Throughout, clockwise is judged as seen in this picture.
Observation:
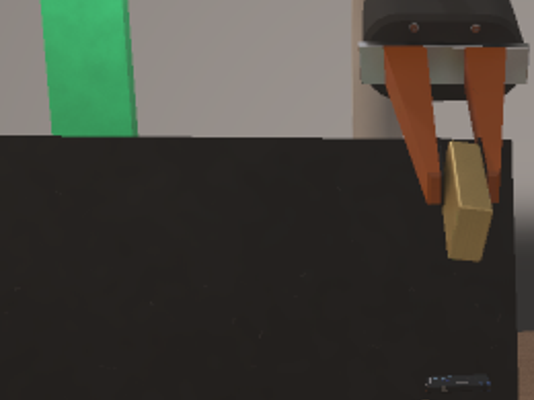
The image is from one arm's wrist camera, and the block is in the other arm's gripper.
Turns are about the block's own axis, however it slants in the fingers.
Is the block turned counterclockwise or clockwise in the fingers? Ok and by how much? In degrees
Clockwise, 9.6°
